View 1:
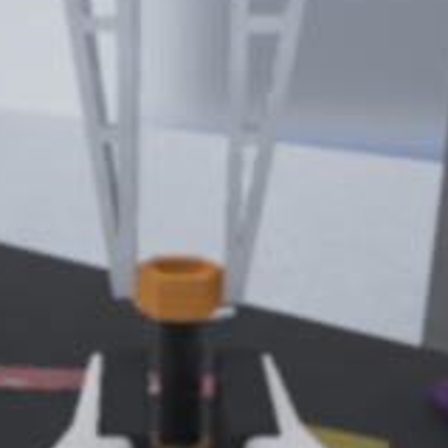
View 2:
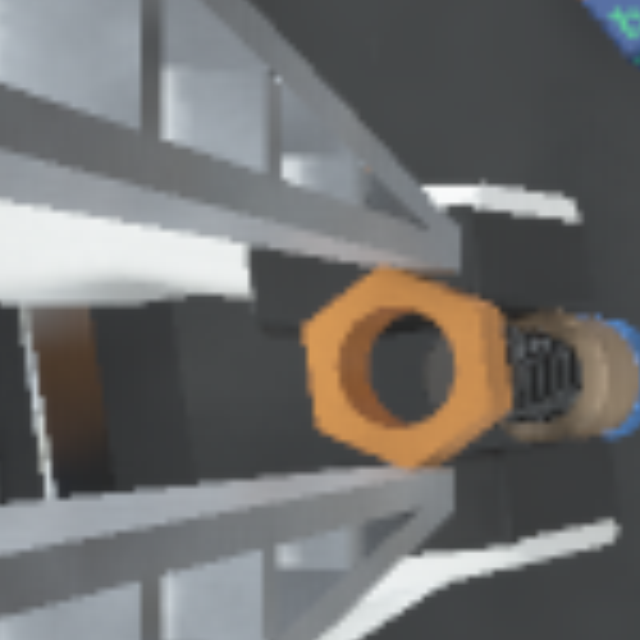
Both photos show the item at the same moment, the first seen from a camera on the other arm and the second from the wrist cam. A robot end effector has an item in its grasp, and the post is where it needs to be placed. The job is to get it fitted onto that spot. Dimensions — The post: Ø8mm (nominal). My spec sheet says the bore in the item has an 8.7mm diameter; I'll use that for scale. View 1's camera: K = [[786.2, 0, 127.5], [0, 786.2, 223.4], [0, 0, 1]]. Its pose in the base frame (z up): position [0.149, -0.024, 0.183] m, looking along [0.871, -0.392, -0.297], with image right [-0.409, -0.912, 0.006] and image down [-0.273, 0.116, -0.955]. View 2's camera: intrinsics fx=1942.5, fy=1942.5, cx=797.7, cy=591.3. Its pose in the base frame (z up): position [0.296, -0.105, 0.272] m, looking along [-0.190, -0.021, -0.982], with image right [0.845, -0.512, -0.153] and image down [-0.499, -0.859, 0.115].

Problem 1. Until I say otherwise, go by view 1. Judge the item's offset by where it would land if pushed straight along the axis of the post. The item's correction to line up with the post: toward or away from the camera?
Away
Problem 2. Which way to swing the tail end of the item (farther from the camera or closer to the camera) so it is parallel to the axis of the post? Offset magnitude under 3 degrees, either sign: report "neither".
neither
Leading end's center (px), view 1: x=178, y=306
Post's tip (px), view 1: x=182, y=313
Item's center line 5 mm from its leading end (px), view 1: x=179, y=277
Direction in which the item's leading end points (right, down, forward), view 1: [0.00, 0.97, 0.24]
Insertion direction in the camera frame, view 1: [0.00, 0.97, 0.24]
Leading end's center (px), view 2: x=424, y=368
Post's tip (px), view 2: x=471, y=374
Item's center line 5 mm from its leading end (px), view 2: x=404, y=368
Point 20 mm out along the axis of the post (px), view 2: x=390, y=372
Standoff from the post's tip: 2.2 mm
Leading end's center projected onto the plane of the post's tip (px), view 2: x=432, y=369
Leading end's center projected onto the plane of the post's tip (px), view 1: x=178, y=319
